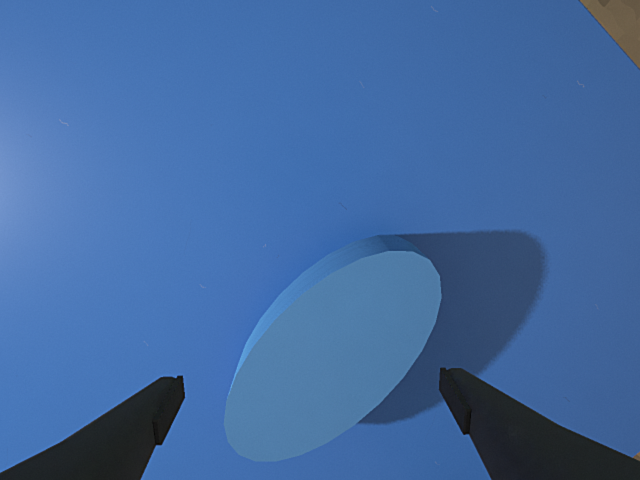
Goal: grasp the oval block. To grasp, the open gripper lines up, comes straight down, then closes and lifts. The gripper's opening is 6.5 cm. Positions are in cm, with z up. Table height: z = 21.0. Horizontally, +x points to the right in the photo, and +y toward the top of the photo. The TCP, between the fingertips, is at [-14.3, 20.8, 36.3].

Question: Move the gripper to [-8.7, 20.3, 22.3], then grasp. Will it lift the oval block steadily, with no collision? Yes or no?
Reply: No

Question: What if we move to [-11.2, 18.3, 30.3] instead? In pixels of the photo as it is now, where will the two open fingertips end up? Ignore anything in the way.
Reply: [308, 351] and [462, 346]

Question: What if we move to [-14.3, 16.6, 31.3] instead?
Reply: [230, 403] and [391, 397]

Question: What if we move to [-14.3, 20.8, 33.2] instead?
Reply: [213, 329] and [408, 324]

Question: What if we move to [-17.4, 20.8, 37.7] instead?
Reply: [24, 423] and [320, 414]

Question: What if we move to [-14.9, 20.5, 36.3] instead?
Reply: [164, 396] and [417, 388]

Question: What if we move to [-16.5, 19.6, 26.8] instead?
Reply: [199, 294] and [331, 290]
